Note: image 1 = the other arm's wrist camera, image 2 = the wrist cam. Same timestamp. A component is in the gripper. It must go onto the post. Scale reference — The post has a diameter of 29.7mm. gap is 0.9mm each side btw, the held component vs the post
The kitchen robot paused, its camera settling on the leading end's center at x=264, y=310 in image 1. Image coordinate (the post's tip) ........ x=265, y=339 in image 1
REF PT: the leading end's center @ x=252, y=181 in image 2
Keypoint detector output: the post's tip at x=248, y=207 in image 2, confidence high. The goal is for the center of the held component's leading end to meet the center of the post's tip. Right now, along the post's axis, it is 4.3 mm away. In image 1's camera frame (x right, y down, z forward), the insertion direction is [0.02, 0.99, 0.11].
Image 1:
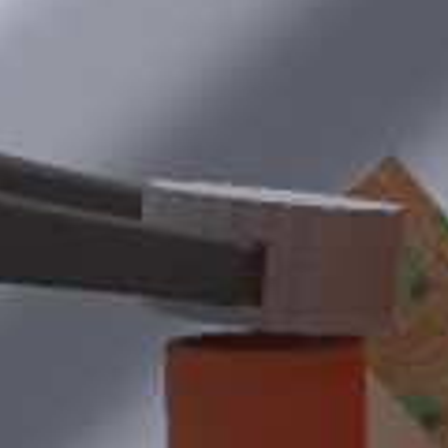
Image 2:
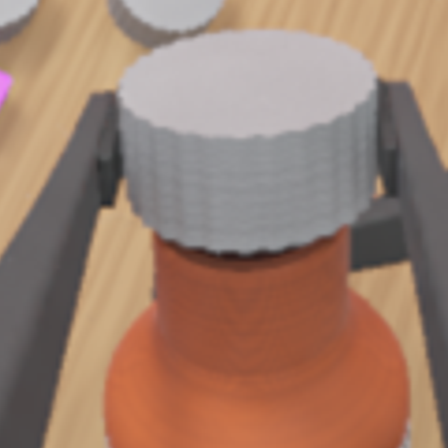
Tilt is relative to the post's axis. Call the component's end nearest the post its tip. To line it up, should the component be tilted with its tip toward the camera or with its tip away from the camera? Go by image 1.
Tilt it 3° with its tip toward the camera.
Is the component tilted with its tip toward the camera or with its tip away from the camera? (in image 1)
It's tilted 3° with its tip away from the camera.
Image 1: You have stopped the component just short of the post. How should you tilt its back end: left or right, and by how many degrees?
Left, 7°
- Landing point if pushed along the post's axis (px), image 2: x=253, y=205
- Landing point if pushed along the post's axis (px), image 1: x=265, y=339
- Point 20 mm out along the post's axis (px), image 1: x=262, y=201
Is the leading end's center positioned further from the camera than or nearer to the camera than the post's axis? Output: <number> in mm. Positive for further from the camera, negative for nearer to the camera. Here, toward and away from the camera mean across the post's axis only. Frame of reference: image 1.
-0.8
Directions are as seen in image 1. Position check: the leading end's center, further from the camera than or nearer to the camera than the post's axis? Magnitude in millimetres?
Nearer, 0.8 mm
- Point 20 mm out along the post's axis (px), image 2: x=243, y=92
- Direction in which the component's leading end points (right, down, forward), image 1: [-0.10, 0.98, 0.17]
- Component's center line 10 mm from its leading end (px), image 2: x=249, y=120
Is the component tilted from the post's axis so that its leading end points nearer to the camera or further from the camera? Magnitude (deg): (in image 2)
Nearer, 7°
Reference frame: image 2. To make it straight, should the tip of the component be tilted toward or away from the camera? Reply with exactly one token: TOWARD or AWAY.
AWAY
